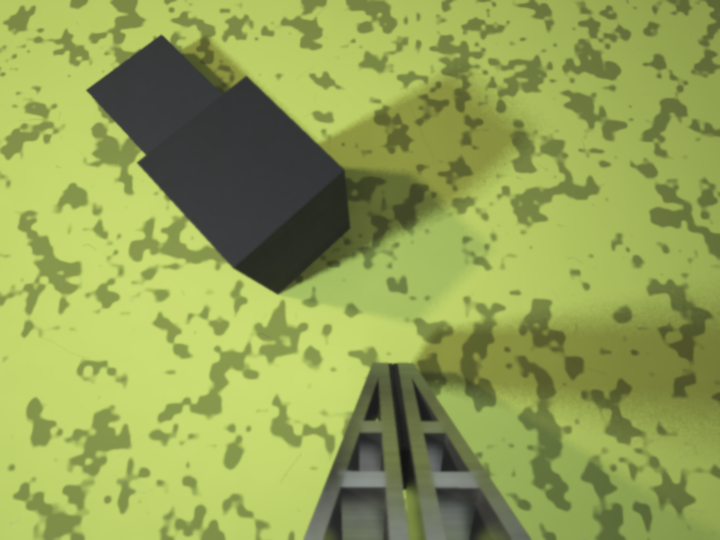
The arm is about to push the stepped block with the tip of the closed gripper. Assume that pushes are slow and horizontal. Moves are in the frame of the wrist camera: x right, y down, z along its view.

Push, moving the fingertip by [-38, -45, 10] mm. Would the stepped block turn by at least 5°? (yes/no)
no

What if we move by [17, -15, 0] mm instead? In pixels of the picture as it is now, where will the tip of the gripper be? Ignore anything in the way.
[445, 334]
